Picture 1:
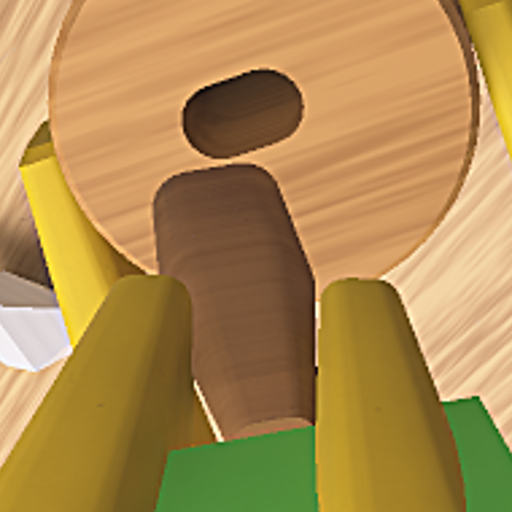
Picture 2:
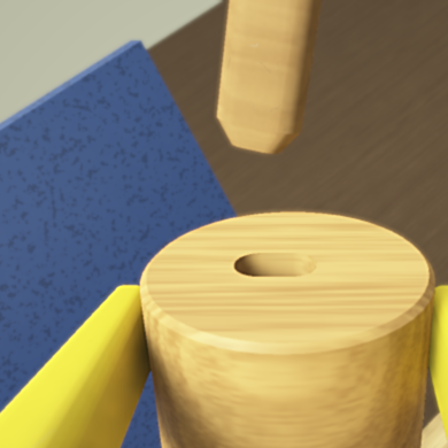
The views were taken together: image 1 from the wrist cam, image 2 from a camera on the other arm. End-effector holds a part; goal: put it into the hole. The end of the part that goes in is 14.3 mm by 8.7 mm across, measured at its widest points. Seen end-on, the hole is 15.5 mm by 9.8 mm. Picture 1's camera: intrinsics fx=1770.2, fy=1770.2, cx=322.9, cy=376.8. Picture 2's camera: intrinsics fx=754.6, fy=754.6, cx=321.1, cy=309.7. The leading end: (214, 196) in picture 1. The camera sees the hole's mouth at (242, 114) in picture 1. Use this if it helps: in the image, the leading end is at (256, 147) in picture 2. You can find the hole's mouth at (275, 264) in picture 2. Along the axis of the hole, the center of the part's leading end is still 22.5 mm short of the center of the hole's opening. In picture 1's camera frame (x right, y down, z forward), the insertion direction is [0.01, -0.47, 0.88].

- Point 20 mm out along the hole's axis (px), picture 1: (234, 174)
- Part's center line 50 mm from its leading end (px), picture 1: (248, 333)
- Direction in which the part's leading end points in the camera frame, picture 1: [-0.11, -0.33, 0.94]
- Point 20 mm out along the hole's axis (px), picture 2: (271, 159)
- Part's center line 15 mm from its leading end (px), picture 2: (268, 54)
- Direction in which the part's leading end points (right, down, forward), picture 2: [-0.17, 0.90, 0.41]
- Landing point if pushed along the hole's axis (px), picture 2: (261, 266)
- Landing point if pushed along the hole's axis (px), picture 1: (226, 127)

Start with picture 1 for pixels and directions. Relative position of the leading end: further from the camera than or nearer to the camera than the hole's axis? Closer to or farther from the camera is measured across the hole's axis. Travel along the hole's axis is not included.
Further

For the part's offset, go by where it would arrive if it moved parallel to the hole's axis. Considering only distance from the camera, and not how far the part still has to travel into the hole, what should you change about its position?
Move it closer to the camera

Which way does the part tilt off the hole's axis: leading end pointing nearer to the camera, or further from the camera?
Further

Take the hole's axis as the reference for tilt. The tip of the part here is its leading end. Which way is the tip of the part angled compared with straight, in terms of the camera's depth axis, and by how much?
Away from the camera, 10°

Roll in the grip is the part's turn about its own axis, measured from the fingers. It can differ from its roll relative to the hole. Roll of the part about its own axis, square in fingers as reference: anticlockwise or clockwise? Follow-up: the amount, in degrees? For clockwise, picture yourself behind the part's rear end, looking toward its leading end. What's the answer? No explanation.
Anticlockwise, 9°

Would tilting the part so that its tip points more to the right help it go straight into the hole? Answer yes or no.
yes

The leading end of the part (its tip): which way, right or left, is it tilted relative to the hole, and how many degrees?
Left, 5°

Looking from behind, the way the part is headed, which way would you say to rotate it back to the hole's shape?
Counterclockwise.

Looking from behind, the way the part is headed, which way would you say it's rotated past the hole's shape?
Clockwise.
